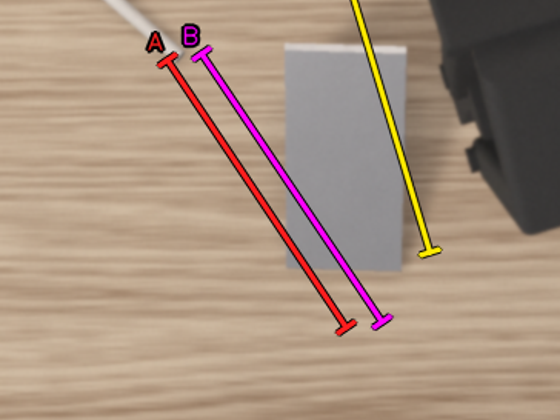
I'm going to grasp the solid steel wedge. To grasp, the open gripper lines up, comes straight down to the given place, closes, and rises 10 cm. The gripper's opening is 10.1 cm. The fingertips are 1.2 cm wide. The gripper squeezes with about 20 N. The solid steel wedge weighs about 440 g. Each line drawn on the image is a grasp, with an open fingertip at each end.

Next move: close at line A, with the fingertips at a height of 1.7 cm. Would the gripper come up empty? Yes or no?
Yes
